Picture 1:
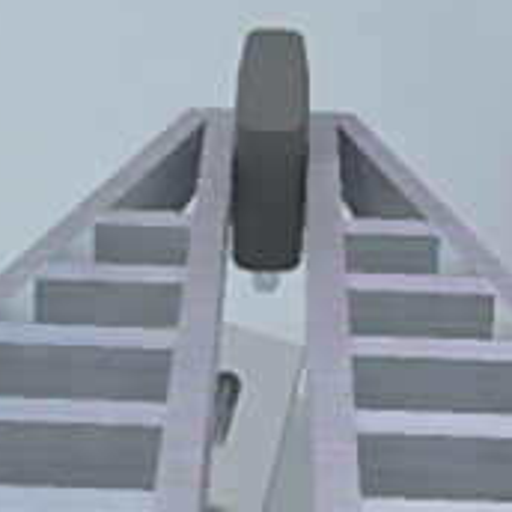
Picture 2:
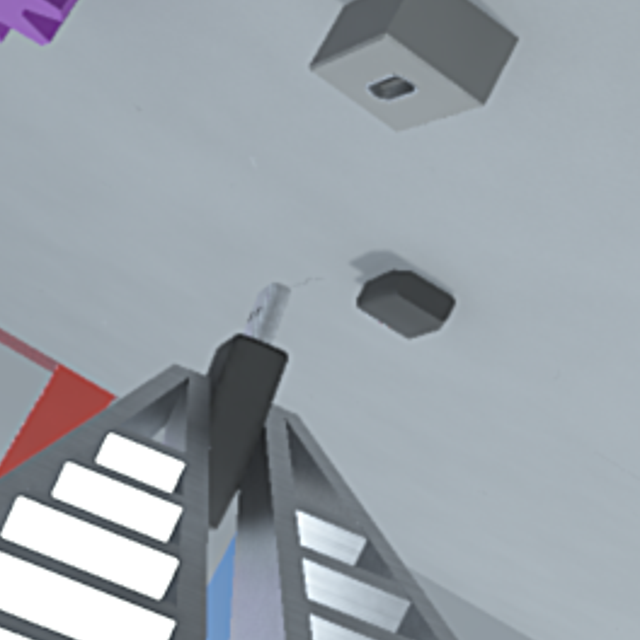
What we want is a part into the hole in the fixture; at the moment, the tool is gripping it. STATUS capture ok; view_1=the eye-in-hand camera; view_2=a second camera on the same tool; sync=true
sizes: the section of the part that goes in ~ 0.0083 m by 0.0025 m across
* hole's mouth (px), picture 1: (220, 409)
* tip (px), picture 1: (266, 254)
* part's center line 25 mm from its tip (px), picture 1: (273, 87)
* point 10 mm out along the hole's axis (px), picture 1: (234, 358)
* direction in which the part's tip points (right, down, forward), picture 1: [-0.04, 0.72, 0.69]
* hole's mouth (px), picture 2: (391, 88)
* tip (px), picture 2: (275, 290)
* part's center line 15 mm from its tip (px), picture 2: (226, 419)
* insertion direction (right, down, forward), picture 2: [0.47, -0.82, 0.33]
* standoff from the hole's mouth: 27.5 mm
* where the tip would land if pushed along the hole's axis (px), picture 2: (386, 88)
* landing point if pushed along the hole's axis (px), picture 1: (224, 403)
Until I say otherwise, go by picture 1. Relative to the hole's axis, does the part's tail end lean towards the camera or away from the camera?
towards
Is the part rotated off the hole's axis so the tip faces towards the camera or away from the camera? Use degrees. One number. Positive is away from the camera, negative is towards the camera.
+2
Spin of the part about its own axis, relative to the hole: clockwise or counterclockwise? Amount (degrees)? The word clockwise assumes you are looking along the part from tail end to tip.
counterclockwise, 12°
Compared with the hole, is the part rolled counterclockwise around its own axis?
yes
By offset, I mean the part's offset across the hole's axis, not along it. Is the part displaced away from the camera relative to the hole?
Yes
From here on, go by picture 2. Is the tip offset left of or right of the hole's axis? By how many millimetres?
left, 0.5 mm
